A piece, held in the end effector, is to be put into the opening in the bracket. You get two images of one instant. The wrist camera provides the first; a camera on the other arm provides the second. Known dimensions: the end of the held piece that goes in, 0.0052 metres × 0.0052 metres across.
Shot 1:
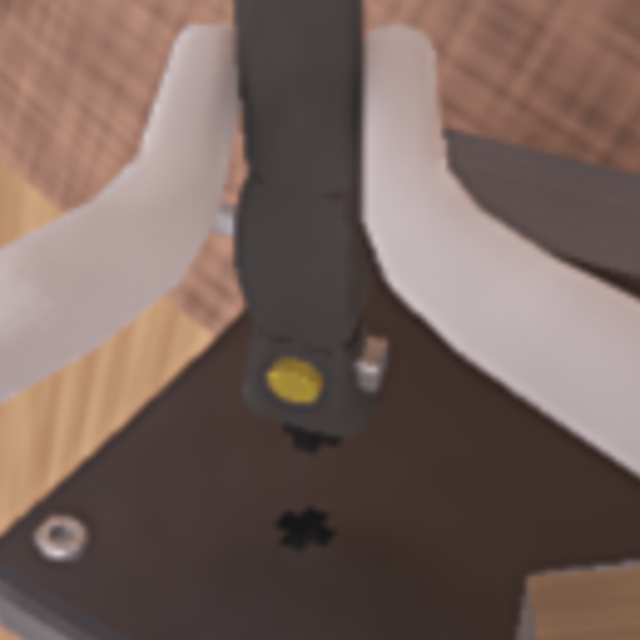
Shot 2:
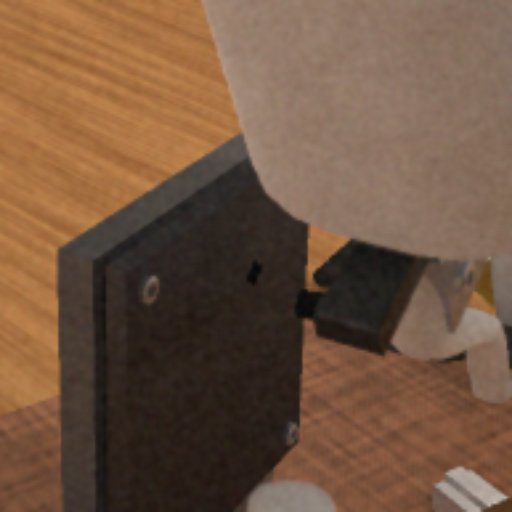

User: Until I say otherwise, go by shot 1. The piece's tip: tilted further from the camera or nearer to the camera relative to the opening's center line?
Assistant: further
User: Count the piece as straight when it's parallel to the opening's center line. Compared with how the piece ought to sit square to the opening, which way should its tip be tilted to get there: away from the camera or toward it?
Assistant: Toward it
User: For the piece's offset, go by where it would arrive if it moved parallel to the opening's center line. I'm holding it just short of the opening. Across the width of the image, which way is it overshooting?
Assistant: To the right.
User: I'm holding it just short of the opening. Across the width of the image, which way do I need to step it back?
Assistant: To the left.
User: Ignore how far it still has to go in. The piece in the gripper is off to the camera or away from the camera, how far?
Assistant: Away from the camera, 4.4 mm.
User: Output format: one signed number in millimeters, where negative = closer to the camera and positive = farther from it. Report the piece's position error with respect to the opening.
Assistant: 4.4
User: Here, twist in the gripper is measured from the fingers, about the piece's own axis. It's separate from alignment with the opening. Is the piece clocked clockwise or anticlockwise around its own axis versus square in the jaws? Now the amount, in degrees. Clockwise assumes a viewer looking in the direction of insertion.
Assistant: Unclear from this view: somewhere between 38 degrees clockwise and 10 degrees clockwise. I'd look again from closer, or from another side.
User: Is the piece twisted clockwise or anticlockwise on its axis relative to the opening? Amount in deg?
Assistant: Unclear from this view: somewhere between 12 degrees clockwise and 16 degrees anticlockwise. I'd look again from closer, or from another side.
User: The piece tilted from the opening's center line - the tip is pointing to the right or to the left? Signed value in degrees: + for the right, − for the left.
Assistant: +1
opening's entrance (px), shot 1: (305, 528)
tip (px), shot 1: (314, 431)
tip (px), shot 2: (301, 303)
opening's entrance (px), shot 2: (254, 272)
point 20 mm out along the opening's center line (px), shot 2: (347, 300)
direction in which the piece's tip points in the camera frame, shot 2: [-0.82, -0.09, 0.57]
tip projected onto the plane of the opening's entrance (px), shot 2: (257, 289)
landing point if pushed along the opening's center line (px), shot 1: (315, 494)
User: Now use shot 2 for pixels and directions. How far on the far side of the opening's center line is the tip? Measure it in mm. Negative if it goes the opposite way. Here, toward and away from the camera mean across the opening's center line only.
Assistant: +3.4
